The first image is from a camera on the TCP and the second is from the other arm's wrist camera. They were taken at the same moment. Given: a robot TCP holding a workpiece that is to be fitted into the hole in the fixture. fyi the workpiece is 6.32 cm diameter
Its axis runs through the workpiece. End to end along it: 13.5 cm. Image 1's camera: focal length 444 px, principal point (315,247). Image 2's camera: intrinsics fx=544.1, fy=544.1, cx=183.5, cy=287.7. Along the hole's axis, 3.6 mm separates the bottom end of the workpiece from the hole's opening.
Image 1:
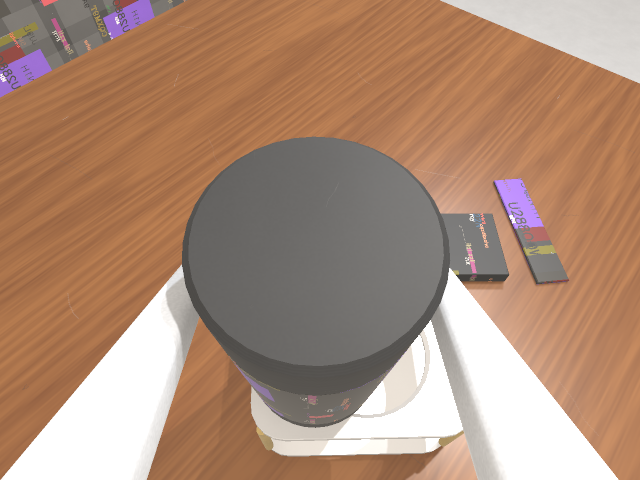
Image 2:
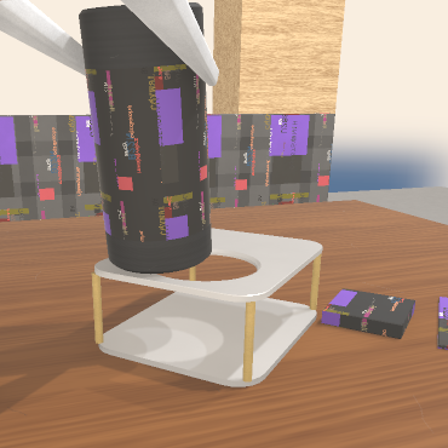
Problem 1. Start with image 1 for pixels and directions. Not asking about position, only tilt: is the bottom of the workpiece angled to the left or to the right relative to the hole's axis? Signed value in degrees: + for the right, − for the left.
-1
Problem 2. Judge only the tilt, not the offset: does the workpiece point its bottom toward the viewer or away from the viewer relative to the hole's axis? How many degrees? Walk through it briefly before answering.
If it were straight, the workpiece would be seen about 19° from end-on
It's seen about 12° from end-on
Its tail end leans 19 - 12 = 7° toward the viewer, so its bottom points away from the viewer
So: Away, 7°
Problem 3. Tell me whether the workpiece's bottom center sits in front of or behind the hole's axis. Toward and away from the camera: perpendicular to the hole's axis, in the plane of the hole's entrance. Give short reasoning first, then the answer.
Image 1: bottom at (314,360), hole at (363,348)
Image 2: bottom at (160,254), hole at (203,263)
Let g be the gap along the axis, d the offset away from image 1's camera, and s the offset to the right in image 1
s ≈ -23.8 mm
In image 1 it looks -12.9 mm out along the axis: 0.36 g + 0.92 d + 0.13 s = -12.9
In image 2 it looks 4.9 mm out along the axis: 0.96 g + 0.22 d - 0.17 s = 4.9
Solving: g = 3.7 mm, d = -12.1 mm
So: In front
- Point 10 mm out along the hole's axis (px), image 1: (365,341)
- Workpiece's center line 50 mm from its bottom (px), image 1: (314,334)
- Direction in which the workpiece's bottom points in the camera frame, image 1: [0.00, 0.44, 0.90]
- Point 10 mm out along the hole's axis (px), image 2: (203,247)
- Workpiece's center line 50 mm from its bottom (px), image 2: (154,173)
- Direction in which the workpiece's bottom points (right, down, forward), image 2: [0.06, 0.91, 0.42]
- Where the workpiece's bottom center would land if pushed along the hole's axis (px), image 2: (160,260)
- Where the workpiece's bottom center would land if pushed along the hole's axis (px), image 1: (314,363)
